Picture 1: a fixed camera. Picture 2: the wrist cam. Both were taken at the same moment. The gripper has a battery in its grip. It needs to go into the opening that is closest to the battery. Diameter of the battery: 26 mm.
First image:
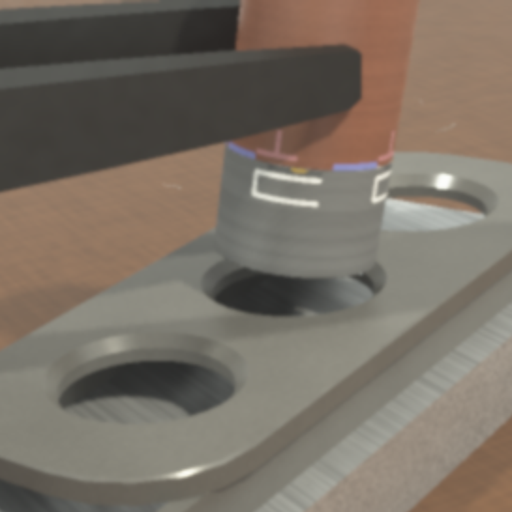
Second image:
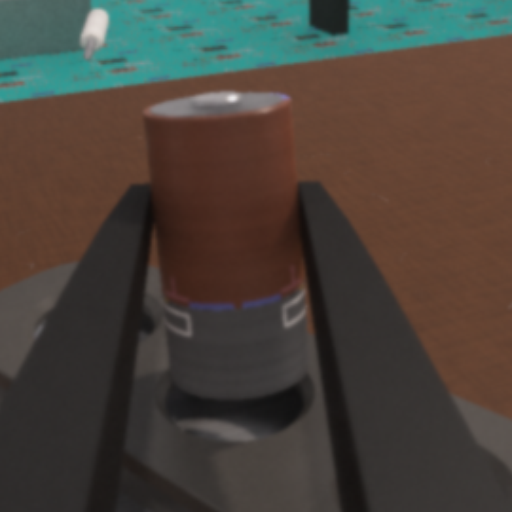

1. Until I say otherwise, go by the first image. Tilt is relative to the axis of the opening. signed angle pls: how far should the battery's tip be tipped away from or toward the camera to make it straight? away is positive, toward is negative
+5°
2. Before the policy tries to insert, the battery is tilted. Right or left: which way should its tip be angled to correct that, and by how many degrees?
Right, 8 degrees
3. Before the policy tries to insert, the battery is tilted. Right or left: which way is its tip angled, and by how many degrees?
Left, 8 degrees
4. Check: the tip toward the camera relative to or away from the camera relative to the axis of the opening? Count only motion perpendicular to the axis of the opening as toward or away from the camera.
Toward
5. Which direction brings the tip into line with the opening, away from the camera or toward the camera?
Away
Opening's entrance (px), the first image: (292, 278)
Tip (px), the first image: (294, 254)
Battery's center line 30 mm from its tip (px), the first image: (321, 61)
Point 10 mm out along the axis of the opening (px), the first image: (292, 220)
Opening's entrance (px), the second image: (234, 389)
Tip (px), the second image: (240, 368)
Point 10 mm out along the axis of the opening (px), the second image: (233, 343)
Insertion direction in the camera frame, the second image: [0.03, 0.93, 0.36]
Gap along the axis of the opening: 5 mm
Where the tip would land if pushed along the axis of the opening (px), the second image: (240, 389)
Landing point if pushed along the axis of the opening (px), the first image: (294, 281)
